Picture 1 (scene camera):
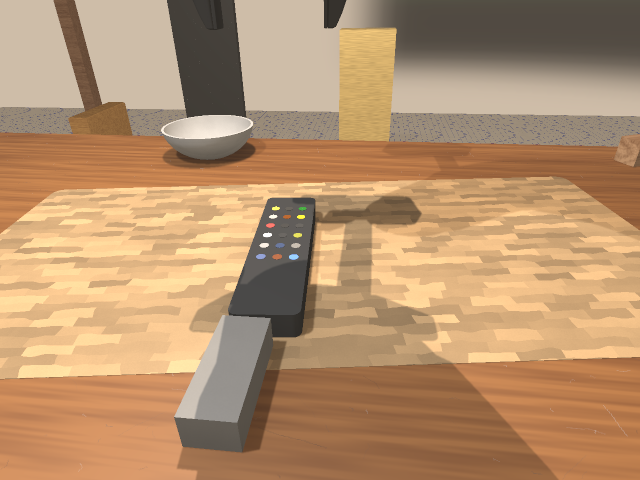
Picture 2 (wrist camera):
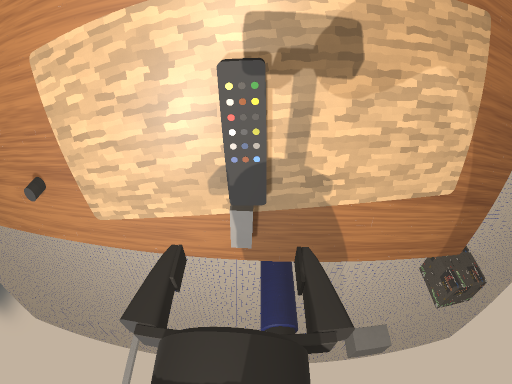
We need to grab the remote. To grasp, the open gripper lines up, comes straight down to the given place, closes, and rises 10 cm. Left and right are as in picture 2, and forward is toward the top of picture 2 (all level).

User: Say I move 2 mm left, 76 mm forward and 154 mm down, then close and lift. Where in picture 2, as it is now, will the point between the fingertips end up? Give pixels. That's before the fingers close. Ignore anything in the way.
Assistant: (244, 63)

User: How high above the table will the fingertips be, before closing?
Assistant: 11 mm

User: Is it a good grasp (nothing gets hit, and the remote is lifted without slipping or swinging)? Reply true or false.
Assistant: true
